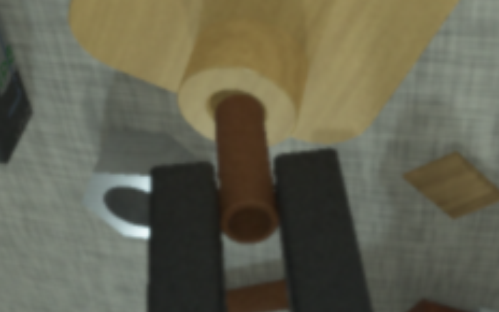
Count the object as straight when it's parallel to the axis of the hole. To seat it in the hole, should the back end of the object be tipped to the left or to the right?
left
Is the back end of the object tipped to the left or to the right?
right
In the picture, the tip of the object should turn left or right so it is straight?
right
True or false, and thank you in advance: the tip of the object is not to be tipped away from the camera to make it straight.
True
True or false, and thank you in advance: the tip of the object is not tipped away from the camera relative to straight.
False
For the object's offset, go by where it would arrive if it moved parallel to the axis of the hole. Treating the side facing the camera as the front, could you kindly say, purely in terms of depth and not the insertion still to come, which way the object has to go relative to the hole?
Toward the back
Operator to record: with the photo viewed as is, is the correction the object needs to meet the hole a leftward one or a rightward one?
Leftward
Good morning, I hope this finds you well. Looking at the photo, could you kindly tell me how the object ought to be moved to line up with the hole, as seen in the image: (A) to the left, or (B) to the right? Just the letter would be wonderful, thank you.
A
